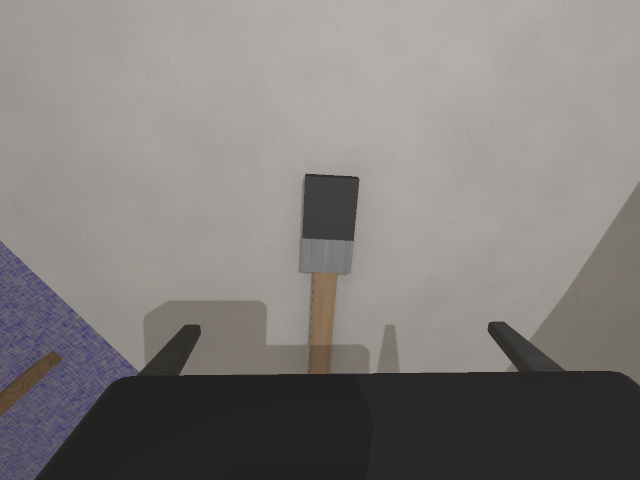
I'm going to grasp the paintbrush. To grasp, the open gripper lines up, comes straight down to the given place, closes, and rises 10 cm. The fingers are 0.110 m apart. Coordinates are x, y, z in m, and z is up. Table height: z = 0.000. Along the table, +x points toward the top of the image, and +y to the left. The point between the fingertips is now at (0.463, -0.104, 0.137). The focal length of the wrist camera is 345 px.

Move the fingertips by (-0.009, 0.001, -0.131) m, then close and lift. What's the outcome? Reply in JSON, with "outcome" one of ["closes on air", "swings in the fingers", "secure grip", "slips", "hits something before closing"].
{"outcome": "secure grip"}

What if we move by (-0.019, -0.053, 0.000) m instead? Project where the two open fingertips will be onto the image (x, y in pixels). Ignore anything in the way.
(337, 370) and (610, 367)

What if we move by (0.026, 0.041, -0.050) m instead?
(143, 226) and (367, 224)

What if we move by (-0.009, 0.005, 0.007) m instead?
(185, 360) and (480, 357)

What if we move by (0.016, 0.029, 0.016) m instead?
(88, 315) and (428, 312)

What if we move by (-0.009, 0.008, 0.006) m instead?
(176, 359) and (470, 356)

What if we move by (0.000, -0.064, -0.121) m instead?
(344, 232) and (497, 231)

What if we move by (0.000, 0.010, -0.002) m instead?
(176, 327) and (461, 324)

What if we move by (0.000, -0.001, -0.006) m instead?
(208, 321) and (483, 318)
